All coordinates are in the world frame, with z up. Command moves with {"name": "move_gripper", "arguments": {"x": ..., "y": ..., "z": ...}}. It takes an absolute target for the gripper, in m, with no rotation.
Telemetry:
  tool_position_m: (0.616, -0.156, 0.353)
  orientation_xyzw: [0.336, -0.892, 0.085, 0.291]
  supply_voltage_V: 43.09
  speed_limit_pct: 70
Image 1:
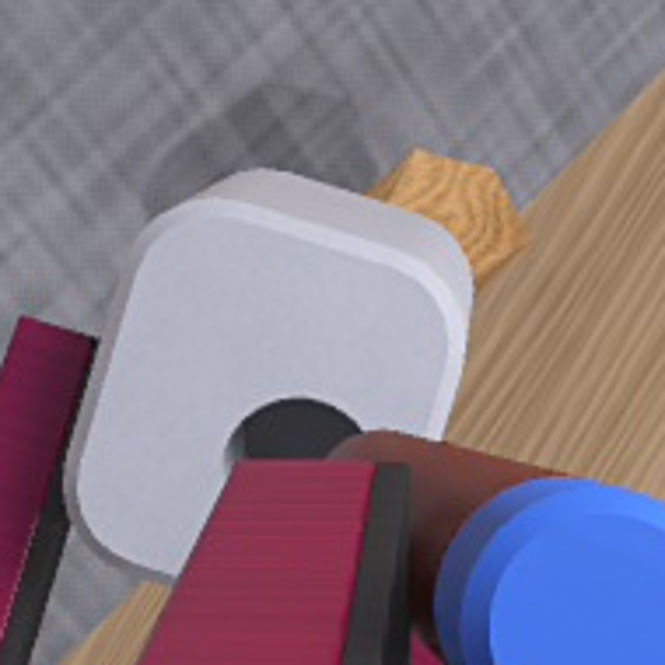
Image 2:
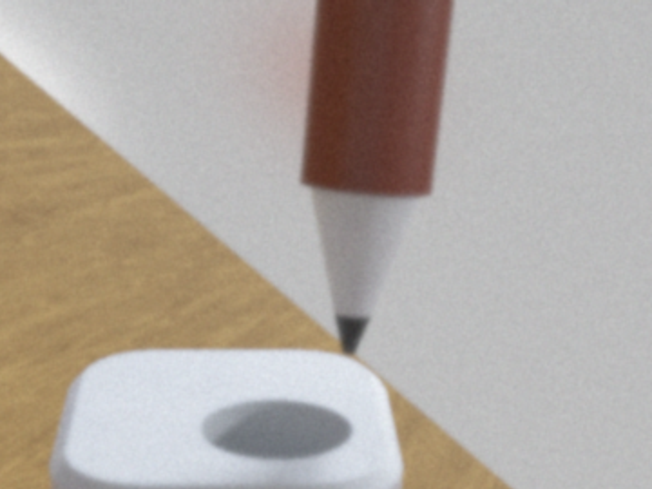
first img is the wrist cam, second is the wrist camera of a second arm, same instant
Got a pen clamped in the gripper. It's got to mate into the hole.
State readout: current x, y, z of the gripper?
(0.616, -0.156, 0.353)
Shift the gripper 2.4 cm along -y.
{"name": "move_gripper", "arguments": {"x": 0.616, "y": -0.180, "z": 0.353}}
